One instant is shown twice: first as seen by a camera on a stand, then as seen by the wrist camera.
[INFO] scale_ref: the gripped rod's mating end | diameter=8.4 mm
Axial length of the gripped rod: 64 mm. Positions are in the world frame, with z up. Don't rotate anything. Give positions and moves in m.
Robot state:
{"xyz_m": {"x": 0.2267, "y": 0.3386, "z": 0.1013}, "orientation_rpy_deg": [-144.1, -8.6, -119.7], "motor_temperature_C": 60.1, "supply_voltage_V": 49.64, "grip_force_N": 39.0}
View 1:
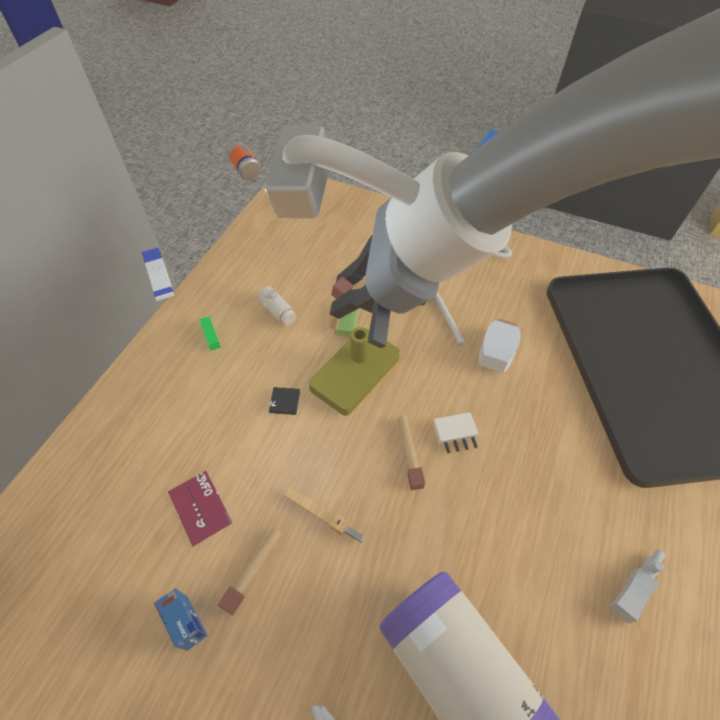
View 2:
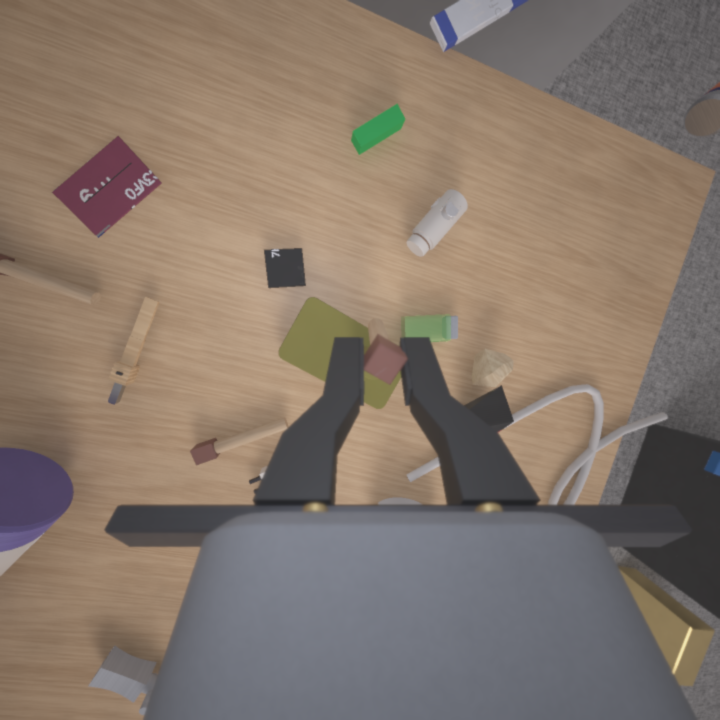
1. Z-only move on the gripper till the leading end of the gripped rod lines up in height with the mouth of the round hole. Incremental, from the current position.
{"x": 0.0000, "y": 0.0000, "z": -0.0111}
